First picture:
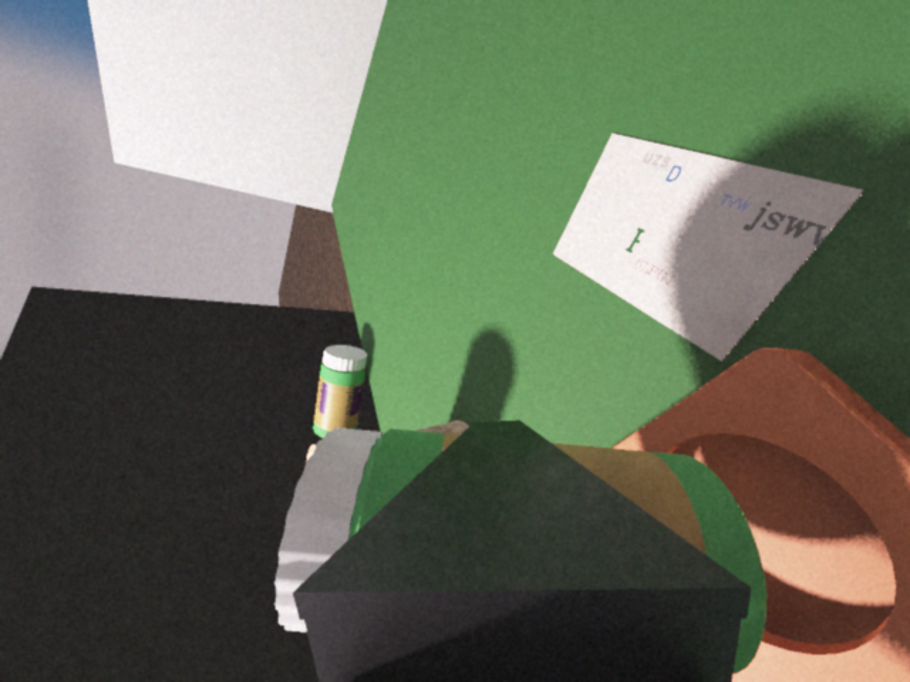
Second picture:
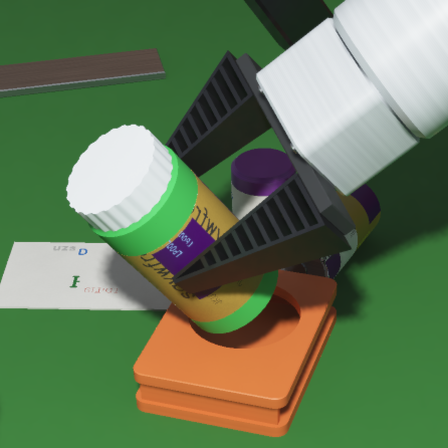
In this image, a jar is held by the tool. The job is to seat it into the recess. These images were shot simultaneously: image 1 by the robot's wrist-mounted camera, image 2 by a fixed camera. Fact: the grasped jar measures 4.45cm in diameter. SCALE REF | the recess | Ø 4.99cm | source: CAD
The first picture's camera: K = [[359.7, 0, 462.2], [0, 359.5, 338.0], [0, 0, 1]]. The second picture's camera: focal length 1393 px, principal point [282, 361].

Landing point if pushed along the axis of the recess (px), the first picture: [722, 533]
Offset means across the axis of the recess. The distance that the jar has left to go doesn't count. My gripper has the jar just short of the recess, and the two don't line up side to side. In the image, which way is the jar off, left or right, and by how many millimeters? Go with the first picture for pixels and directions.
Left, 4.9 mm
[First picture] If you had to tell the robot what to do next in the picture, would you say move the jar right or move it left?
I'd say move it right.
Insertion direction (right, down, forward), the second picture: [0.01, 0.78, 0.63]
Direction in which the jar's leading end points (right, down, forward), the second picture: [0.51, 0.48, 0.71]
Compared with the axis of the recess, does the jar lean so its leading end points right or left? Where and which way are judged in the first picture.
Right
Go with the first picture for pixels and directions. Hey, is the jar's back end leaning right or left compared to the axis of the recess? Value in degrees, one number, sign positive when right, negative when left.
-34
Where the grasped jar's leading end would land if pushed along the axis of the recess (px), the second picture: [237, 319]
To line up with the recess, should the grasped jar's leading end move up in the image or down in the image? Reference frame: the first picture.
Up
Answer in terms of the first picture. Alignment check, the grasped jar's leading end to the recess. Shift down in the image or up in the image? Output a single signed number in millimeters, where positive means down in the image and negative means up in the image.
-1.9
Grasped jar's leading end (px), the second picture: [236, 291]
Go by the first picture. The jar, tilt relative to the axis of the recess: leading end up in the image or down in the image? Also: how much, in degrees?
5 deg down
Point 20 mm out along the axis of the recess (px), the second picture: [243, 276]
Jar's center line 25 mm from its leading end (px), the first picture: [593, 541]
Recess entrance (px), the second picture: [244, 313]
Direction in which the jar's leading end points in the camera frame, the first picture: [1.00, 0.09, 0.01]
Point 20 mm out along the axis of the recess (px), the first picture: [709, 557]
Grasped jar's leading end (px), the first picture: [695, 550]
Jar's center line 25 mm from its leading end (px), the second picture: [204, 260]
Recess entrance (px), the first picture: [743, 533]
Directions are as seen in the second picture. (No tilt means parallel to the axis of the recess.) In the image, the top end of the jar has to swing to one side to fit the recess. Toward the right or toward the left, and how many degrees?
Toward the right, 31°
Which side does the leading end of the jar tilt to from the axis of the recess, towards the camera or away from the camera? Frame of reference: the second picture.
Away
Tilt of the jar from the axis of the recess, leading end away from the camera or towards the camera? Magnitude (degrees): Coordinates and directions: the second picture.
15 deg away
